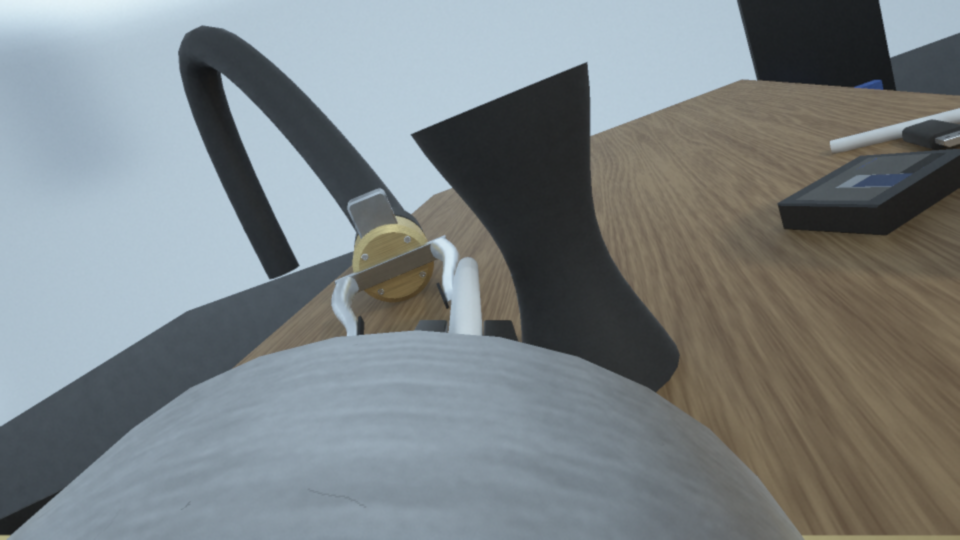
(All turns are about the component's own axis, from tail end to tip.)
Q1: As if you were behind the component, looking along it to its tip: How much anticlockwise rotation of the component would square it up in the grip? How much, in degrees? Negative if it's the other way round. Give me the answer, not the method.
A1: +18

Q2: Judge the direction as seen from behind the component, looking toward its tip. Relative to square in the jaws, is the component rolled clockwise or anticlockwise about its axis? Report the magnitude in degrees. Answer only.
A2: clockwise, 18°

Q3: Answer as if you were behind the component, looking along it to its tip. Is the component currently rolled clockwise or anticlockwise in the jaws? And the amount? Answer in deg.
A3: clockwise, 18°

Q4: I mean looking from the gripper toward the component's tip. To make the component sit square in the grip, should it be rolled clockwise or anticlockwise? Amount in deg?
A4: anticlockwise, 18°
